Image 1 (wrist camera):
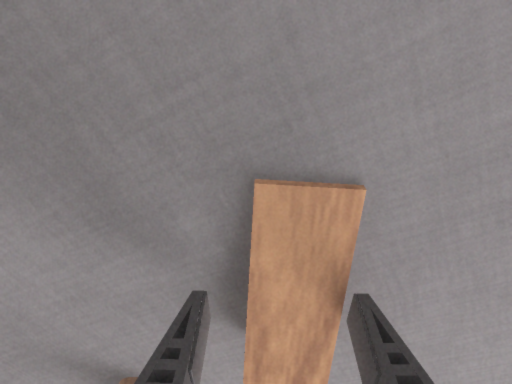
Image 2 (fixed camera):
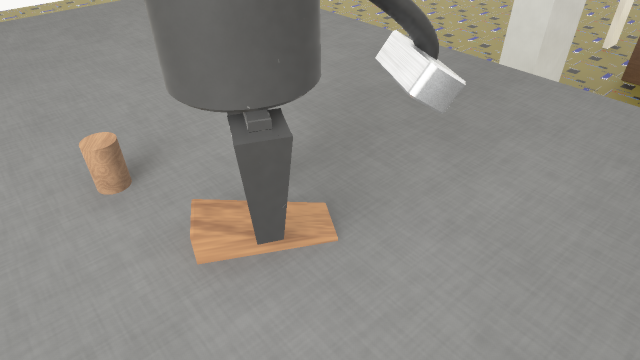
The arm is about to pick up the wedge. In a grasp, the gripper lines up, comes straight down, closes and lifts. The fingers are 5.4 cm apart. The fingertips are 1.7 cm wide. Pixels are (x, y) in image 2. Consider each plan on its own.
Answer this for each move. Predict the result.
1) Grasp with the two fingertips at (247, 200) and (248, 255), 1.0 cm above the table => It's held firmly, and lifts cleanly.
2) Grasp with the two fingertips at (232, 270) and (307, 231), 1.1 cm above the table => It slips out as the fingers close.
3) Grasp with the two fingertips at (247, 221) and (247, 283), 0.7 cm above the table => A finger hits the wedge on the way in.
